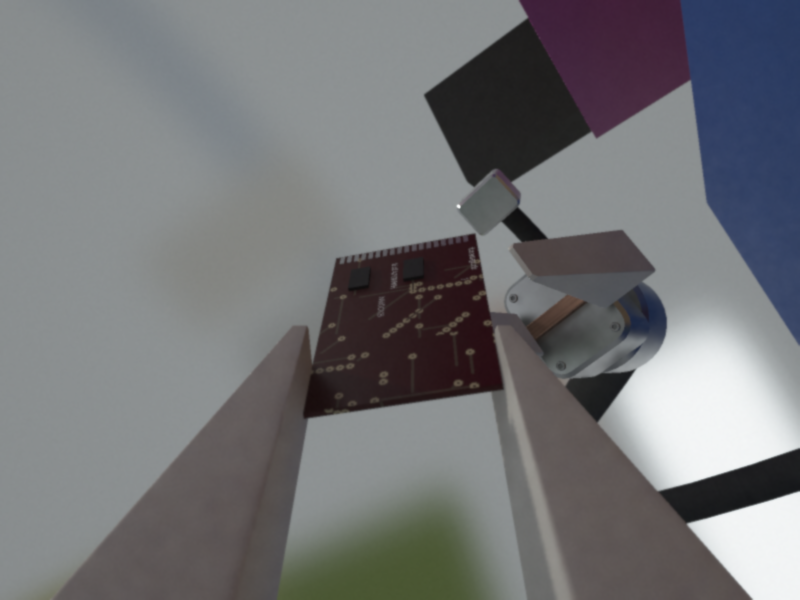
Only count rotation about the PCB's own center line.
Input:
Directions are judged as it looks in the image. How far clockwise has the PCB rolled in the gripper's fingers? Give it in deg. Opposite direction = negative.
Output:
-12
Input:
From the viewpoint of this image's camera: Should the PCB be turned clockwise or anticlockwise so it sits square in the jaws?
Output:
Clockwise
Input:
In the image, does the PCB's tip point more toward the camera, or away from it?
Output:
Away
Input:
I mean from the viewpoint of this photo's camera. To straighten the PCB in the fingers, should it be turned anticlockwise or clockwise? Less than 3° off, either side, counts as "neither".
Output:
Clockwise
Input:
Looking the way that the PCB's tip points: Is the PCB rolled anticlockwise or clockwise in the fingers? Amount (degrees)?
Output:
12° anticlockwise
